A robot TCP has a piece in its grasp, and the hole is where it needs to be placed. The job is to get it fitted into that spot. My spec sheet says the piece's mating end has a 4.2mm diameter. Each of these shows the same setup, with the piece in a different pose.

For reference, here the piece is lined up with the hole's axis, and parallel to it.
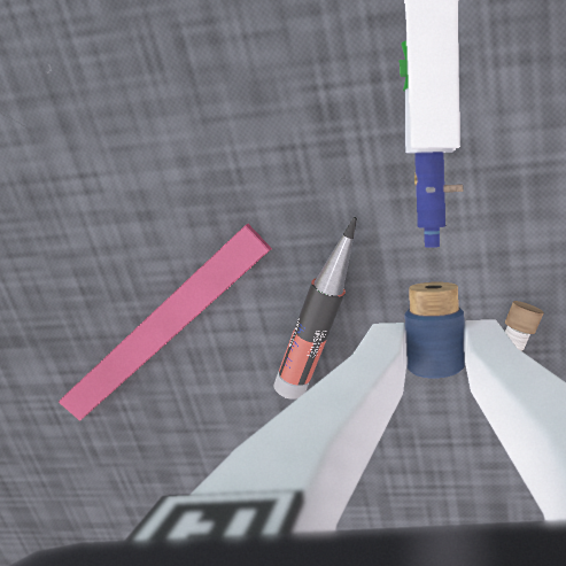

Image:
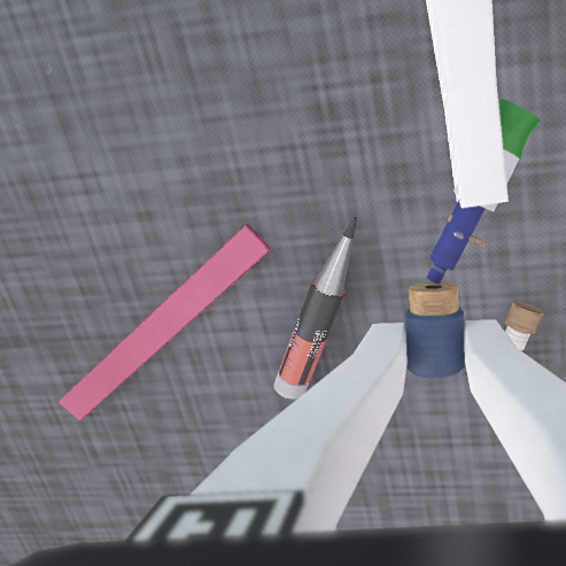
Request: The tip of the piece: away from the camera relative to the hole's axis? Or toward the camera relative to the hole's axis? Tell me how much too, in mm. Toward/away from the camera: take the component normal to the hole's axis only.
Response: away, 3.4 mm
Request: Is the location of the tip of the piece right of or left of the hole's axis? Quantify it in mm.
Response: left, 0.1 mm
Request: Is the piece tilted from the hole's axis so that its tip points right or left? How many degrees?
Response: left, 28 degrees

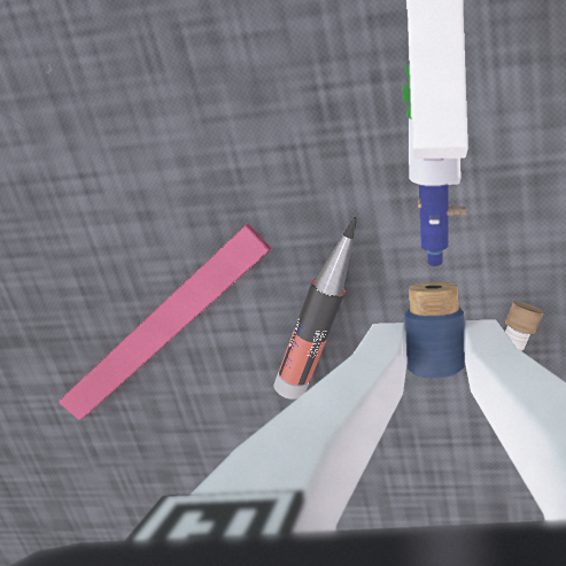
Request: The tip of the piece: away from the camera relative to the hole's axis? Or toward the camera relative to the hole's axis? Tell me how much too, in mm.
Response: away, 3.0 mm
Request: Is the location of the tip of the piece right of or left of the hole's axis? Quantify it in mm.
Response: right, 0.6 mm
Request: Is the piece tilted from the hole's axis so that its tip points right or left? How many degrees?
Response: left, 1 degree

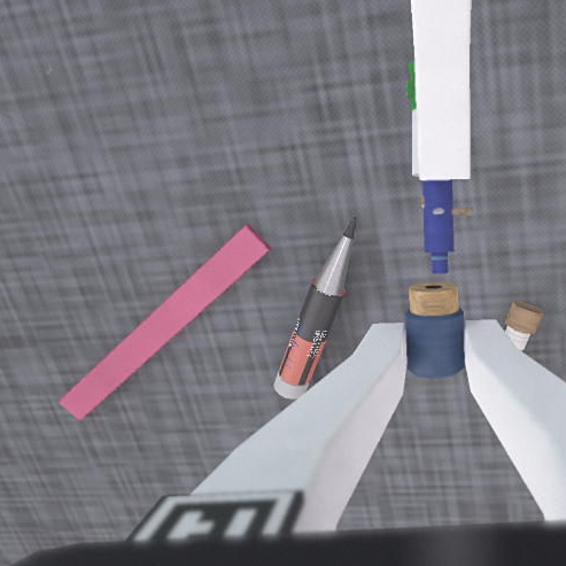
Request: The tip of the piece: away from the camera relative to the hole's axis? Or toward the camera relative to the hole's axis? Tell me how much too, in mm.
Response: toward, 10.6 mm
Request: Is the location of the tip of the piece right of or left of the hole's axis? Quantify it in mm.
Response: right, 1.8 mm
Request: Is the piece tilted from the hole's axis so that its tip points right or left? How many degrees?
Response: 0 degrees

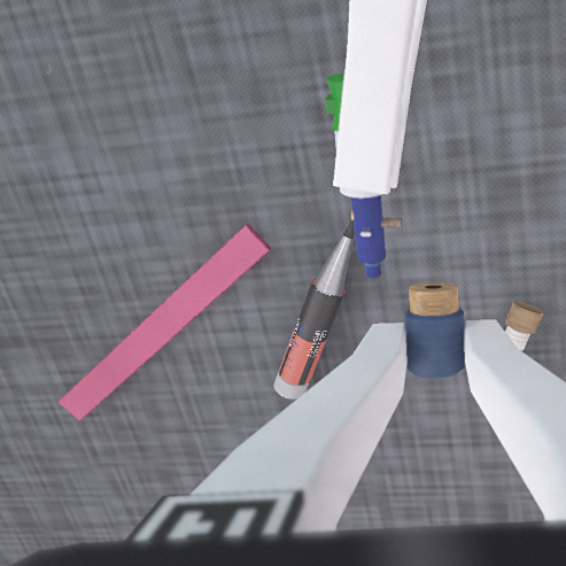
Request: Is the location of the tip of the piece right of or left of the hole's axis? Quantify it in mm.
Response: left, 16.4 mm
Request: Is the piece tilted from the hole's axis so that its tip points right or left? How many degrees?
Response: right, 1 degree

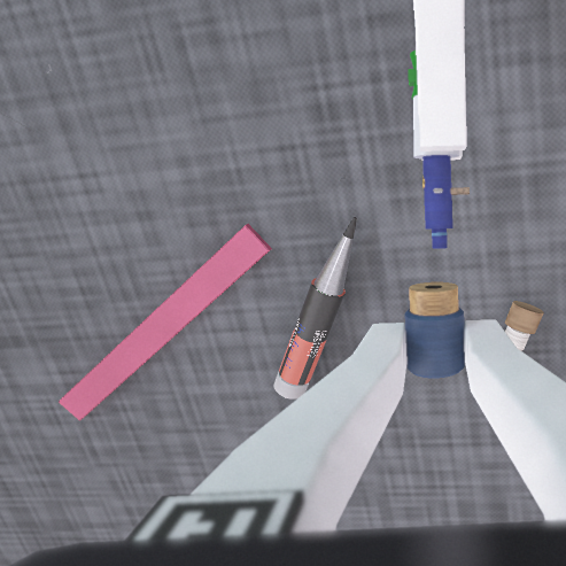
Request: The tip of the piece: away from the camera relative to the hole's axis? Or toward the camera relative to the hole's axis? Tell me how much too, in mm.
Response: away, 2.8 mm
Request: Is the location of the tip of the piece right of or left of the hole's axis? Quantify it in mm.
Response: right, 2.1 mm
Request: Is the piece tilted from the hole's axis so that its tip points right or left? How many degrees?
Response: 0 degrees

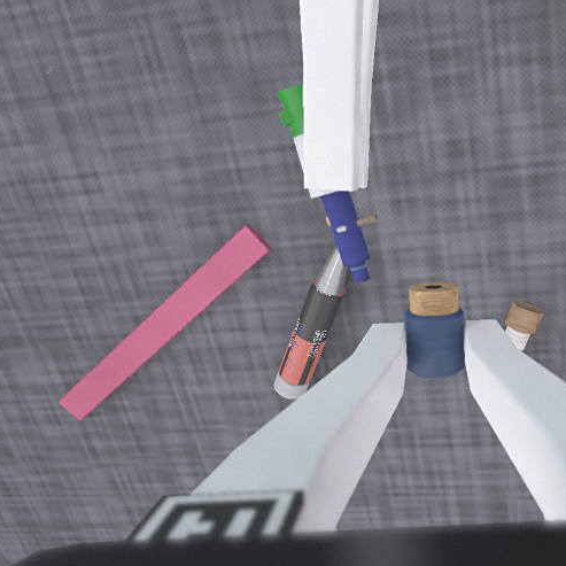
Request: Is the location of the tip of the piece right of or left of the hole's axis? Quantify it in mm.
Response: left, 19.3 mm
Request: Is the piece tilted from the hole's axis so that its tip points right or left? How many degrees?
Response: right, 14 degrees

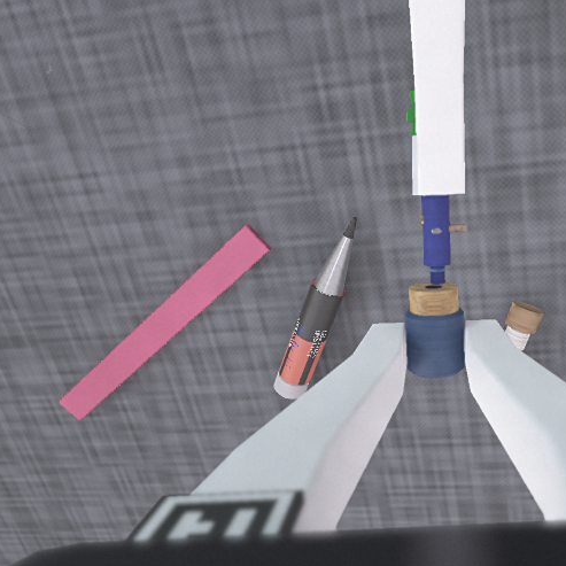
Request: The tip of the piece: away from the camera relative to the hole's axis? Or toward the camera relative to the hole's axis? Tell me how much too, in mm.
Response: away, 4.4 mm
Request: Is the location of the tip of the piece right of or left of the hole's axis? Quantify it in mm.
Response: right, 1.2 mm
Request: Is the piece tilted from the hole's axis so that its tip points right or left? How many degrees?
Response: 0 degrees
